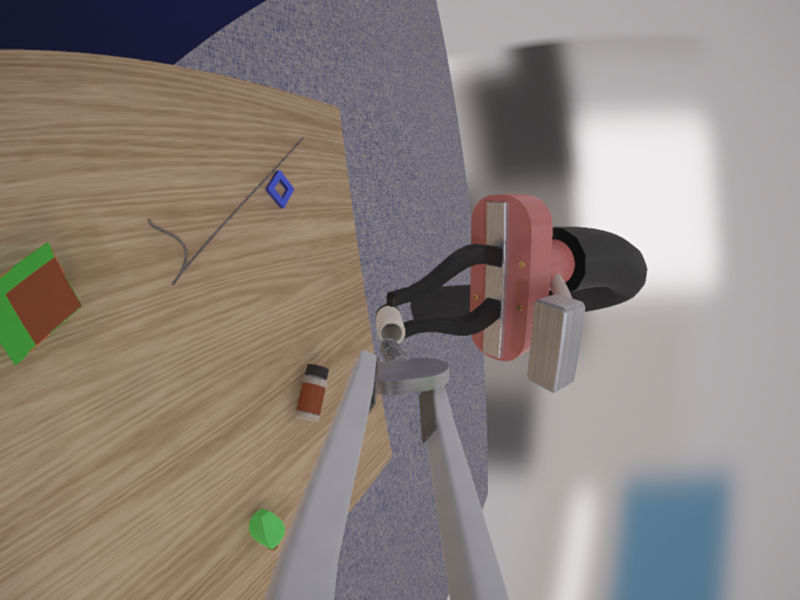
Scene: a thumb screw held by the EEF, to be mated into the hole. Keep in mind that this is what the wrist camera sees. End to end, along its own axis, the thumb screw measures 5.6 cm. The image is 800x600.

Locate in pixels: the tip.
(389, 347)
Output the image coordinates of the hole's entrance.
(391, 333)
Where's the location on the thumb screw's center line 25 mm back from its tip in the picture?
(398, 361)
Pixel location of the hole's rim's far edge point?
(393, 342)
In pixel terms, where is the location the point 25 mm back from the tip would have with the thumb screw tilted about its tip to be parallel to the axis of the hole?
(392, 369)
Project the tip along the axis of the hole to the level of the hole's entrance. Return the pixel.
(388, 346)
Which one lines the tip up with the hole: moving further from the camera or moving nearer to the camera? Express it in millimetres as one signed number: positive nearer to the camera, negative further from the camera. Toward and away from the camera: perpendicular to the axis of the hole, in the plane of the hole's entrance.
7.2
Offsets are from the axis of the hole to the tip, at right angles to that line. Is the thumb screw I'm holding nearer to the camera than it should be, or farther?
It's farther than it should be.
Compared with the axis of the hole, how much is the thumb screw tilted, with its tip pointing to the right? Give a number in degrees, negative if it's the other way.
-7
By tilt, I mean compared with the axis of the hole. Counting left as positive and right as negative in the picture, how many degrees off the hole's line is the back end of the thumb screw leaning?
-7°
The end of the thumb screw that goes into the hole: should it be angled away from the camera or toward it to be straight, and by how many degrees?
Toward the camera, 8°
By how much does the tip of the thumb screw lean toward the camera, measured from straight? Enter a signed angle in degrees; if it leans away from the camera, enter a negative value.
-8°
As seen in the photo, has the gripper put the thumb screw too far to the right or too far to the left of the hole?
It has put it too far to the left.
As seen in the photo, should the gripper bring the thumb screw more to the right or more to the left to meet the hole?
It should bring it more to the right.
